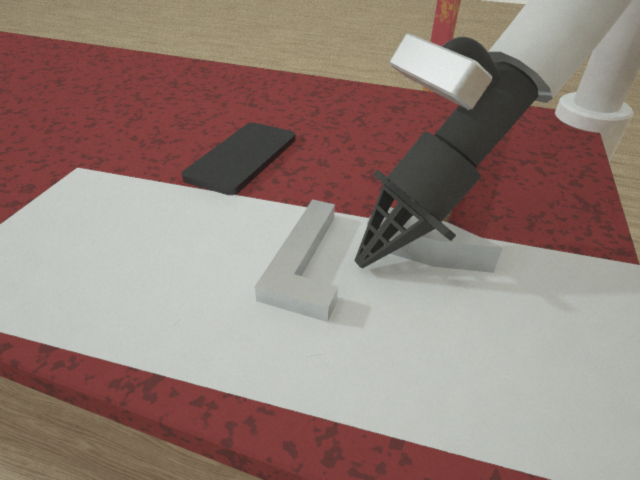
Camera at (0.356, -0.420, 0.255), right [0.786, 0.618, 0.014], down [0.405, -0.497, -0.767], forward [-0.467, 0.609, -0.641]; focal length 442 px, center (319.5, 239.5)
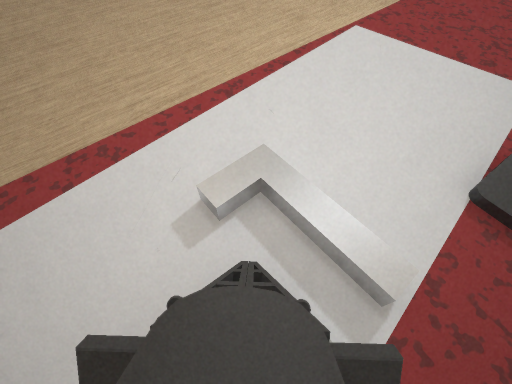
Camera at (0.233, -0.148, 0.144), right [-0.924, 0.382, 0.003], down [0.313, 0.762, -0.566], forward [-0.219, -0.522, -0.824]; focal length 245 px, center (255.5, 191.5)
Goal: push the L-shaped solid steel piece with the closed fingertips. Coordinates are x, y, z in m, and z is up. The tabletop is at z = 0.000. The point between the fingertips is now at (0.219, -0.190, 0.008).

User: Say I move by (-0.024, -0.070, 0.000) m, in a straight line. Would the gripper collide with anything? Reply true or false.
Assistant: true

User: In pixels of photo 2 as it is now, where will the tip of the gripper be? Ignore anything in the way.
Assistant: (243, 164)

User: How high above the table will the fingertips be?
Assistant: 0.008 m
